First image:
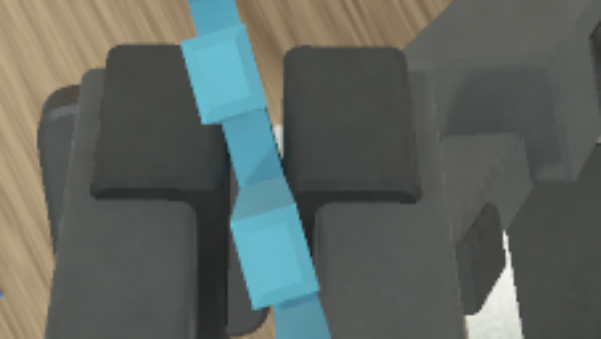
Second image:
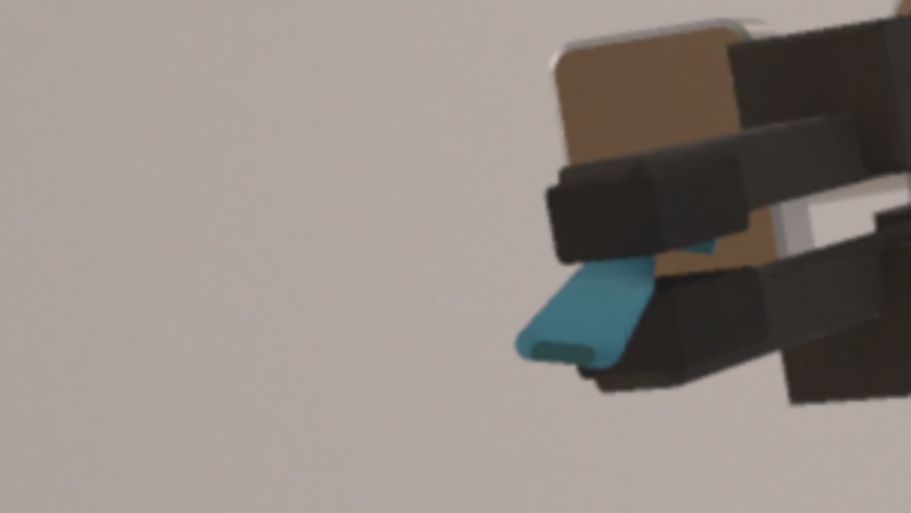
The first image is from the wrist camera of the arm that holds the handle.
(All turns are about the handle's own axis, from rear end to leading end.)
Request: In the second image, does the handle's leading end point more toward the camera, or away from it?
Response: Toward

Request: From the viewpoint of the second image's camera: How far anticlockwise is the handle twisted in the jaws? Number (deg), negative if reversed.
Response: -17

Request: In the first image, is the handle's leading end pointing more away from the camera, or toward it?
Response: Away

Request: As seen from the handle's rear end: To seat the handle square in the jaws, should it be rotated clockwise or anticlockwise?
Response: Clockwise
